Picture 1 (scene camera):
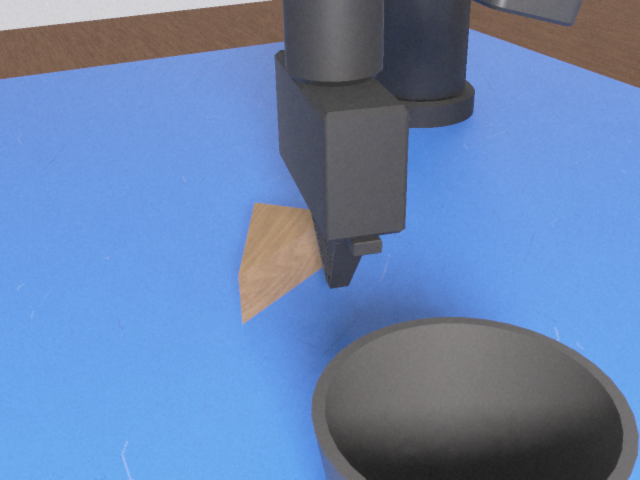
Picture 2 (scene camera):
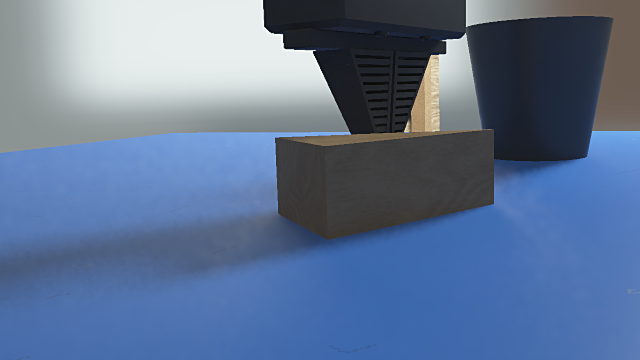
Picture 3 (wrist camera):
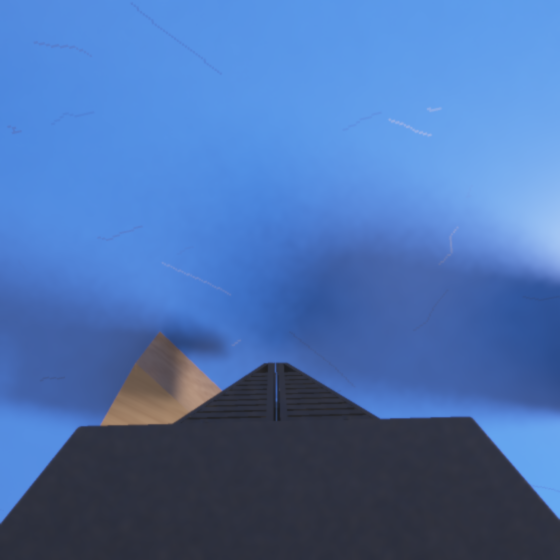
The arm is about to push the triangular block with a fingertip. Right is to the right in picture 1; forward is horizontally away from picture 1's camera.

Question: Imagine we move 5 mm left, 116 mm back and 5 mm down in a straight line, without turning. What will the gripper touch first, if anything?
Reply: The cup
